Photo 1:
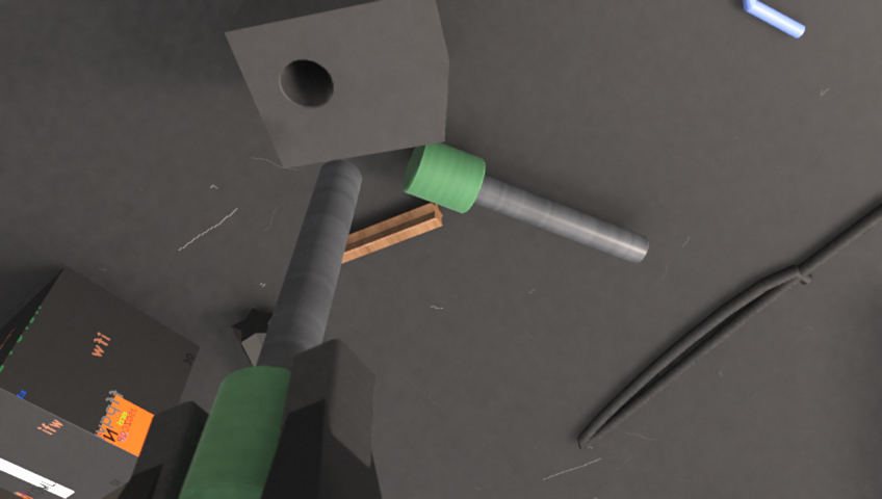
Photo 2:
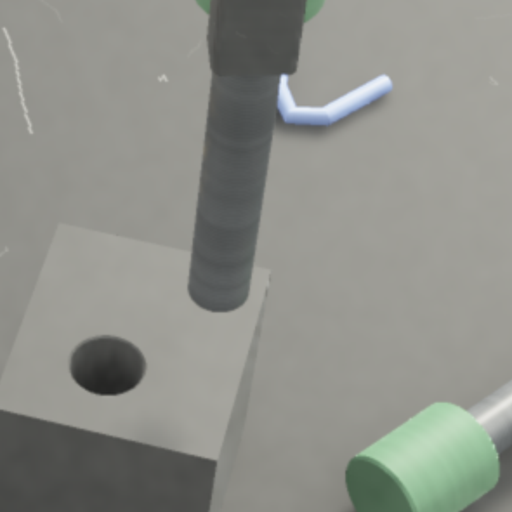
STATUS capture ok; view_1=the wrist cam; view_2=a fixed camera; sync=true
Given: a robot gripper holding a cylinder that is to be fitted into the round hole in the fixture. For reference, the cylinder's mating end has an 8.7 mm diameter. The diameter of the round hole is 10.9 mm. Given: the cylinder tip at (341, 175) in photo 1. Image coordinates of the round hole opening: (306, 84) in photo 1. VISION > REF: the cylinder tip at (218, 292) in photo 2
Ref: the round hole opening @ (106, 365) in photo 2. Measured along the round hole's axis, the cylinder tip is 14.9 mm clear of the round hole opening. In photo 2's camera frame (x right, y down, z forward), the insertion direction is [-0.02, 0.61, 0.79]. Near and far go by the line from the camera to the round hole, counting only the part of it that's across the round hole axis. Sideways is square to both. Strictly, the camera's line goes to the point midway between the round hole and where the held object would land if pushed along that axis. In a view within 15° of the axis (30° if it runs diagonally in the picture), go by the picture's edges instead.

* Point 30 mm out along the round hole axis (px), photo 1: (275, 166)
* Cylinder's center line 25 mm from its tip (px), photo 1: (317, 256)
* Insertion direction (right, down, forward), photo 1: [0.04, -0.66, 0.75]
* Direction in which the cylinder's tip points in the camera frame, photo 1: [0.06, -0.66, 0.75]
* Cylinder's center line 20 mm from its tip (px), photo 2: (230, 195)
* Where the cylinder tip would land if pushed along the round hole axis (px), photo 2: (208, 359)
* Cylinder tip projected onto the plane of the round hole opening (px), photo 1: (350, 136)
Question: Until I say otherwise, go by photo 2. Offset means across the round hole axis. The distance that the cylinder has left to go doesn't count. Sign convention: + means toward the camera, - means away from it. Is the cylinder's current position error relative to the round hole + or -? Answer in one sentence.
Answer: The error is -.
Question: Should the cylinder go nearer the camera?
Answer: Yes
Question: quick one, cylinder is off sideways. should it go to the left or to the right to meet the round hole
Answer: to the left
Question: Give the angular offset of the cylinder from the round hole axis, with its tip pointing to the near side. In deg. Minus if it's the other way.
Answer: -1
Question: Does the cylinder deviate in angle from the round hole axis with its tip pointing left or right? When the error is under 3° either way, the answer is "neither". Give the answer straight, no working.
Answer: neither
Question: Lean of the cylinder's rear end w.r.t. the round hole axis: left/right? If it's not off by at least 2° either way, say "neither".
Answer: neither
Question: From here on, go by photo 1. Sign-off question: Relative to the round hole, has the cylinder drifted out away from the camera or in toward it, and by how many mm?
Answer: Out away from the camera, 9 mm
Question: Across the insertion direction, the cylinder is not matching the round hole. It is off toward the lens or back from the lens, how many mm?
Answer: Back from the lens, 9 mm.
